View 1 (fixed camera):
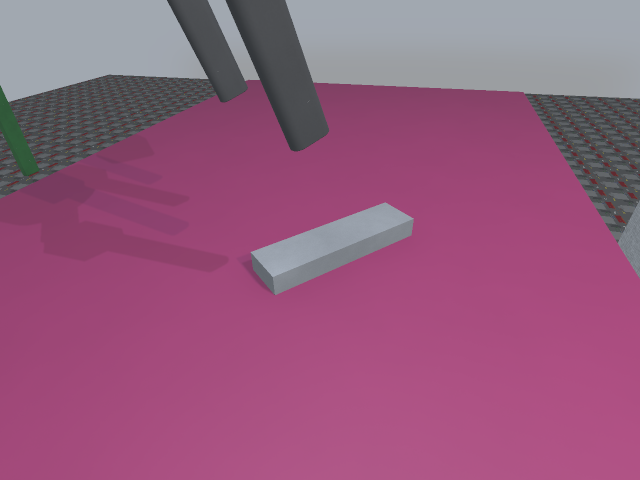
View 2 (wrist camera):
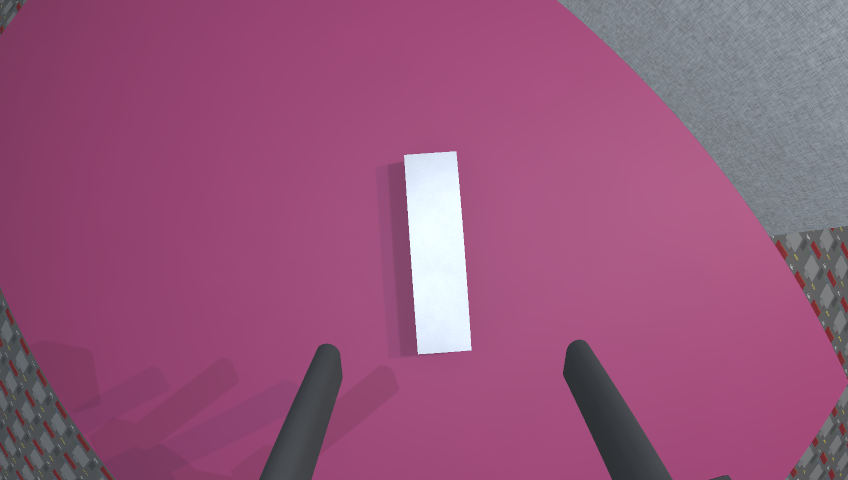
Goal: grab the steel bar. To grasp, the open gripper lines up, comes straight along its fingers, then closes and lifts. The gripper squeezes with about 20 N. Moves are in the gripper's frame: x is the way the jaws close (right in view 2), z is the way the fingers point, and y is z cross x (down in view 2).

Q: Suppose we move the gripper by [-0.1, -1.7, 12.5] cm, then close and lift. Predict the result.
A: It's held firmly, and lifts cleanly.

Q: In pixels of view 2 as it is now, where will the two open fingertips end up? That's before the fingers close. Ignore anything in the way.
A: [372, 244] and [513, 243]

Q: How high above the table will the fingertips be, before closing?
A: 1.1 cm
